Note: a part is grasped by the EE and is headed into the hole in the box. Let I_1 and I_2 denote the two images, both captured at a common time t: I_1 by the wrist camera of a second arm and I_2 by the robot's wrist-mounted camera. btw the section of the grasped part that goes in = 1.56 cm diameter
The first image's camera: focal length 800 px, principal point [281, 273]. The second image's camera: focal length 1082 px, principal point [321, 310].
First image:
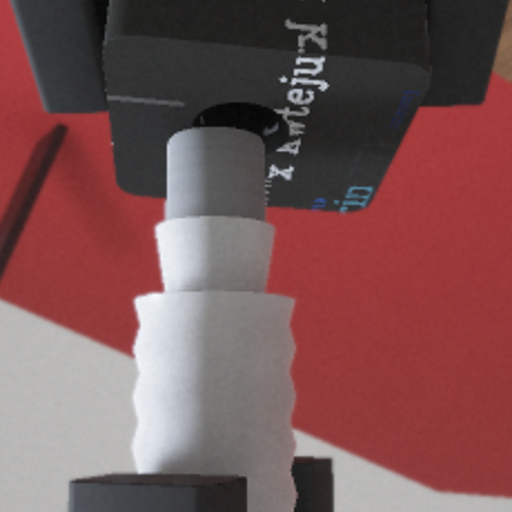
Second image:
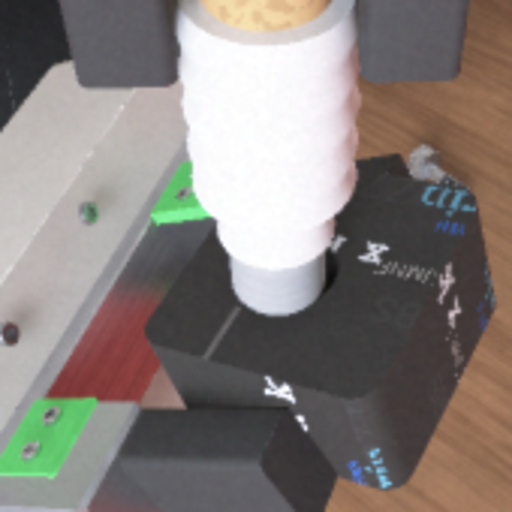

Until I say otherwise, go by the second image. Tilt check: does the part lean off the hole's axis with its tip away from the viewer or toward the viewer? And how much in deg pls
Away, 7.8°
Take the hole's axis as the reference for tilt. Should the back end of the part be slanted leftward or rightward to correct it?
It should be slanted leftward.
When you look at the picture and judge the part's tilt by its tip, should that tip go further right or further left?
The tip should go further right.
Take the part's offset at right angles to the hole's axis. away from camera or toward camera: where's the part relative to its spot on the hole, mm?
toward camera, 2.6 mm
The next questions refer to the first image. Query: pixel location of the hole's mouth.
[241, 131]
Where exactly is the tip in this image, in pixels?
[216, 142]
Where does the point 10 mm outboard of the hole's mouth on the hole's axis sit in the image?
[238, 185]
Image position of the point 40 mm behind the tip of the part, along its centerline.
[215, 395]
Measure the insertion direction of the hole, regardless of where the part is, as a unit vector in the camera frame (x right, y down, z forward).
[0.01, -0.92, 0.40]
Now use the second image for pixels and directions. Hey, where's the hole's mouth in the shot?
[293, 273]
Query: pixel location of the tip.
[278, 280]
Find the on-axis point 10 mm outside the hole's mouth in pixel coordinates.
[278, 233]
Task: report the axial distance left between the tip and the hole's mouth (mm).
2.6 mm
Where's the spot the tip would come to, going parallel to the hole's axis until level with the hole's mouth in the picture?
[282, 290]
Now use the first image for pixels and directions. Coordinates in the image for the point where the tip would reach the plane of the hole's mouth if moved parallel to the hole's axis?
[217, 128]
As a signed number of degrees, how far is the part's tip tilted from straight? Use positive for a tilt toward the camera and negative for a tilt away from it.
+14.4°
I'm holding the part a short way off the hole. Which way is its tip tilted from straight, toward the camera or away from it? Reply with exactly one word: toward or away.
toward
